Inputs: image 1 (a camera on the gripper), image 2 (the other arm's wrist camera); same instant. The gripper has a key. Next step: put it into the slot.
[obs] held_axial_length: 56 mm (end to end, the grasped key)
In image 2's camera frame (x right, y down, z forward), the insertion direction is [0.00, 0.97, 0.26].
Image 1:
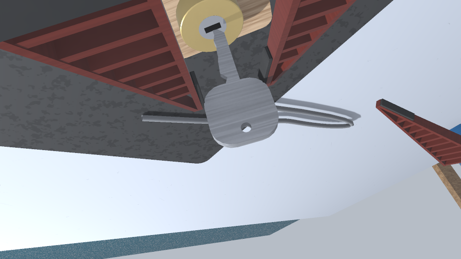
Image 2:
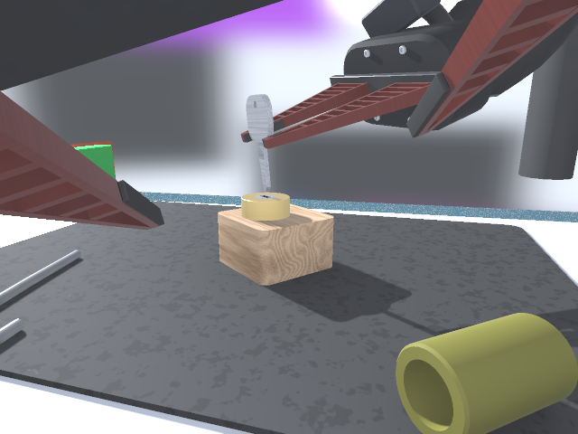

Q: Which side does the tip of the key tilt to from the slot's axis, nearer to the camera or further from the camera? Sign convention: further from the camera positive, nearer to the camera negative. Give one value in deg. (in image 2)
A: 1
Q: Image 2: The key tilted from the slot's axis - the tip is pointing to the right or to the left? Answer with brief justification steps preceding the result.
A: Tip at [266, 190]
50 mm back along its center line: [258, 105]
If it were straight, that would be at [265, 105]
The difference has a component of 7.4 px to the left
At about 1.73 px/mm, that's 7.4 / 1.73 = 4.3 mm
Its tail end leans asin(4.3 / 50) = 5° that way, so its tip points to the right
Final answer: Right
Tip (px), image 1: [215, 31]
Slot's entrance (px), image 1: [212, 27]
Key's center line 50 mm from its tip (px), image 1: [245, 127]
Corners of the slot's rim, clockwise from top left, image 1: [203, 28], [219, 22], [221, 27], [206, 33]
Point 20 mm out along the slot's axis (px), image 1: [223, 58]
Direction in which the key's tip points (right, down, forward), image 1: [-0.25, -0.87, 0.42]
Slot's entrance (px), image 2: [265, 196]
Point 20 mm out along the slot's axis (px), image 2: [265, 163]
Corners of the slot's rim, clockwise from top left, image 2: [259, 196], [264, 195], [271, 197], [266, 197]
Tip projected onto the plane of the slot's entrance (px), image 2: [266, 196]
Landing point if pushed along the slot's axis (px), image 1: [213, 26]
